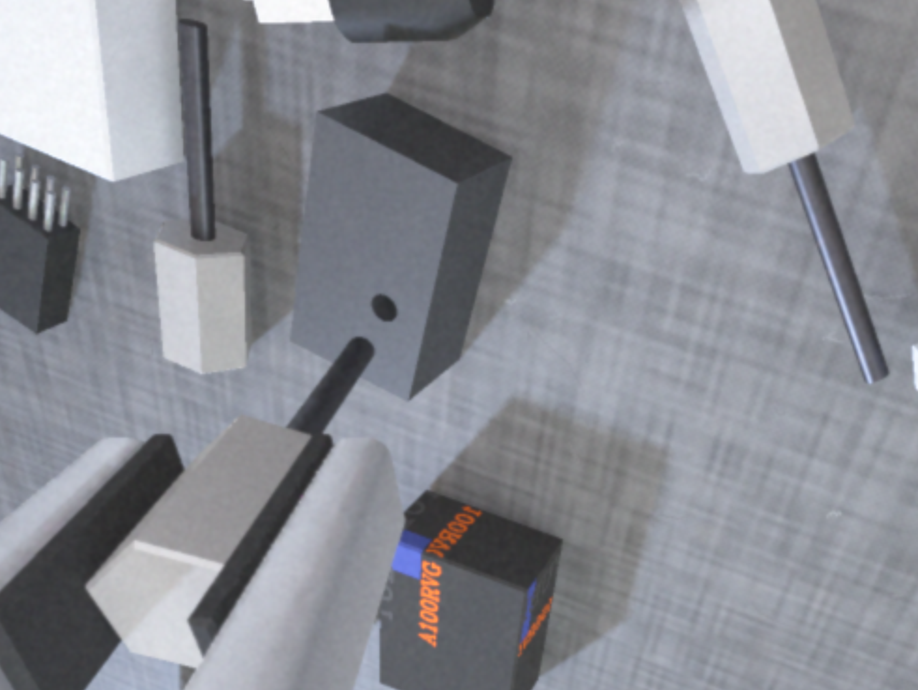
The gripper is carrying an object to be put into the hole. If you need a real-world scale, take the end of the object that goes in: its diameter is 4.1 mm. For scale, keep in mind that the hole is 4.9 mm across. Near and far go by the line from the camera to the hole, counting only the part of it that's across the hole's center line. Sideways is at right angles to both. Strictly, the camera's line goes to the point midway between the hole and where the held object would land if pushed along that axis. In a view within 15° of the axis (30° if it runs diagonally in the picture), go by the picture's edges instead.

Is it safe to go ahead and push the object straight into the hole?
No. Tilt the object's back end 10 deg toward the top of the picture and 14 deg further from the camera, pivoting on its tip. Move the object 3.3 mm toward the top of the picture and 2.6 mm further from the camera. Then slide it straight in.
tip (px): [361, 349]
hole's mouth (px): [384, 308]
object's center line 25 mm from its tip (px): [306, 427]
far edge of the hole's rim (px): [375, 314]
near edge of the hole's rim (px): [393, 301]
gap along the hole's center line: 13.4 mm
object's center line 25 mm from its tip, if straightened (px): [254, 421]
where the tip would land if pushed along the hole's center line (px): [406, 318]
